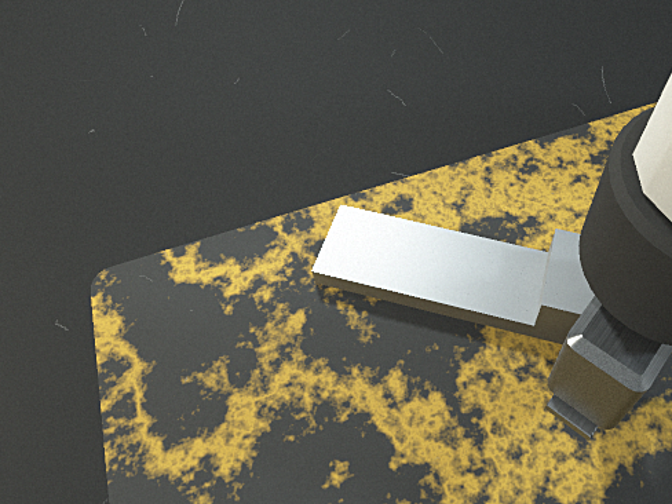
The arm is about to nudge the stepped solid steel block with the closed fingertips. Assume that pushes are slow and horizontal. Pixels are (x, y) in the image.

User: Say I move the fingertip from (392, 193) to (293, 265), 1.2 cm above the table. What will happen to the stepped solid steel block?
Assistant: It slides, and turns counterclockwise by about 20° (seen from above).
